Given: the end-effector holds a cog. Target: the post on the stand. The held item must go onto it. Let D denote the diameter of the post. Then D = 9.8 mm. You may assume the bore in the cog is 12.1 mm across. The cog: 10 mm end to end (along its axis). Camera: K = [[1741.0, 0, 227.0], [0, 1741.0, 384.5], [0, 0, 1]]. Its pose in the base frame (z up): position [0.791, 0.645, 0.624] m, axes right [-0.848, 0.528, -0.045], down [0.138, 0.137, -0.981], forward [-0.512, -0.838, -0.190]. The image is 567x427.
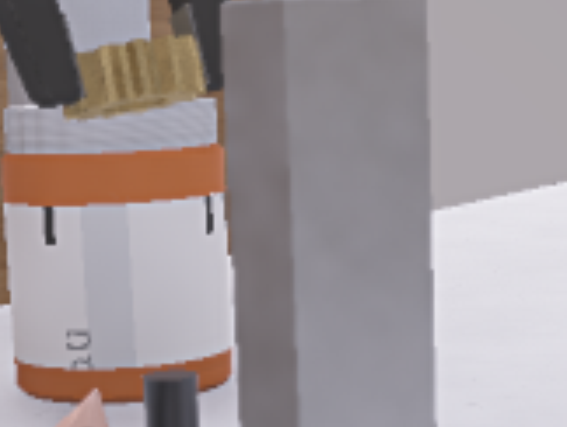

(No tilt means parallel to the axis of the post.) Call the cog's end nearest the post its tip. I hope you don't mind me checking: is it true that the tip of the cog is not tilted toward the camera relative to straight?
No
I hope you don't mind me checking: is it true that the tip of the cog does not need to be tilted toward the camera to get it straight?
Yes
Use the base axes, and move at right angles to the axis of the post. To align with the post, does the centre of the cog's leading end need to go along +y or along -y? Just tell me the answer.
+y
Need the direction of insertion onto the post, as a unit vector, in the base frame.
[0.00, 0.00, -1.00]
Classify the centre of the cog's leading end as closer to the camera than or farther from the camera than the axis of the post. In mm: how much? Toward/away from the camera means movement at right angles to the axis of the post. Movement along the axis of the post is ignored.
Can't tell exactly from this view: probably between 1.0 mm closer and 14.0 mm farther. A closer look or another angle would help.
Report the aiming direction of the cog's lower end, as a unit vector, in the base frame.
[-0.05, 0.19, -0.98]
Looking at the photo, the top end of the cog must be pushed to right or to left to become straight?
right
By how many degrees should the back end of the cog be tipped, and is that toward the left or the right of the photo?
7.6°, toward the right.
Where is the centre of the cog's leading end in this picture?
[135, 106]
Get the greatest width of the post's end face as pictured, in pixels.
55 px
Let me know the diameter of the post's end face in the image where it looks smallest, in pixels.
10 px
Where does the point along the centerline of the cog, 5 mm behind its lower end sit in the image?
[129, 77]
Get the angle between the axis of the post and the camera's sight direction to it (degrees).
79.5°
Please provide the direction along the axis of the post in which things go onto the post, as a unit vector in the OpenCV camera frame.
[0.05, 0.98, 0.19]
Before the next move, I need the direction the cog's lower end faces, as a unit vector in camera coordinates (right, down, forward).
[0.18, 0.98, 0.05]
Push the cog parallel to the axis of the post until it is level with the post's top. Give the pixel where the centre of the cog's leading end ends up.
[149, 370]
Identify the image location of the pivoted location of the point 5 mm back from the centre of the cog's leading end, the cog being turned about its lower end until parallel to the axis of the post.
[133, 77]
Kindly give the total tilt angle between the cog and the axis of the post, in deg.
11.2°
